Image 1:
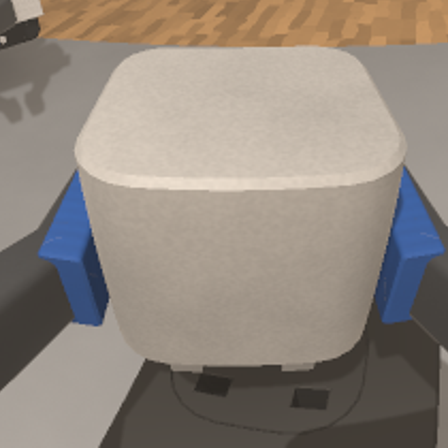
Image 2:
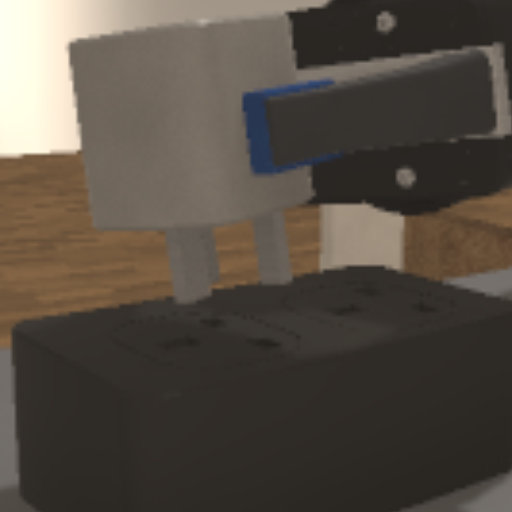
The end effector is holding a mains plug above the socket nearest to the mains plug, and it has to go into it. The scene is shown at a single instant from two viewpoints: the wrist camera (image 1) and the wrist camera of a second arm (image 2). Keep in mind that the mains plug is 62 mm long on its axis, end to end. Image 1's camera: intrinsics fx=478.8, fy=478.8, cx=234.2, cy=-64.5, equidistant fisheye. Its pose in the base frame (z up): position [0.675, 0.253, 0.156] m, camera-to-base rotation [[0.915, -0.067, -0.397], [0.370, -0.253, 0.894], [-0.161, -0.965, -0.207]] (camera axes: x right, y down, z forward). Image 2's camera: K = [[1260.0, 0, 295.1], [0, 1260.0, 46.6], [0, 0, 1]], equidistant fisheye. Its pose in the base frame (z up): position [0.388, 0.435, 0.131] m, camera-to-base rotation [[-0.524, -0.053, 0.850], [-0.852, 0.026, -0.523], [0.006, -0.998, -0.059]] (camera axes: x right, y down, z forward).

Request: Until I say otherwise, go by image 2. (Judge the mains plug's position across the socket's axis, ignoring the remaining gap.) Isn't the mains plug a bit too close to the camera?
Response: Yes
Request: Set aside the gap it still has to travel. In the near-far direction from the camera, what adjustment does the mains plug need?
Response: Move it farther from the camera.
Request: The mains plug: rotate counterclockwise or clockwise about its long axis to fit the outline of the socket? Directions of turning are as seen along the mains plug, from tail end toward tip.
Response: Clockwise
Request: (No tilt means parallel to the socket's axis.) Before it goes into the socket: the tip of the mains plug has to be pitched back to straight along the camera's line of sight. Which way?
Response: Away from the lens
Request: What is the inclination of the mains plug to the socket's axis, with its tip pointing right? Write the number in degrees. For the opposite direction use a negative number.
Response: +8
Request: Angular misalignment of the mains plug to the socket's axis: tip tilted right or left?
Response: Right
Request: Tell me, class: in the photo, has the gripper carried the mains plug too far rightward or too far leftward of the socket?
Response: It has carried it too far rightward.
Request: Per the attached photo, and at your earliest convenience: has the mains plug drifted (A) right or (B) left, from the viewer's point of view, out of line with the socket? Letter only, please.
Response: A
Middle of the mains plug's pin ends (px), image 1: [242, 331]
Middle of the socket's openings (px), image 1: [270, 359]
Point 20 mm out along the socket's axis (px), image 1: [259, 319]
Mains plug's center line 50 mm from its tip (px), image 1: [240, 163]
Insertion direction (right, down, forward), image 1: [0.16, 0.97, 0.21]
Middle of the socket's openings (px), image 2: [205, 338]
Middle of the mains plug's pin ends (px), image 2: [214, 292]
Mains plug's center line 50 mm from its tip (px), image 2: [184, 79]
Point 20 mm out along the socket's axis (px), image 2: [204, 256]
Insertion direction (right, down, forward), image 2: [-0.01, 1.00, 0.06]
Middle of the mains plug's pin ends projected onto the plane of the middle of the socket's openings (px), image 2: [215, 343]
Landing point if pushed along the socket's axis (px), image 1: [250, 354]
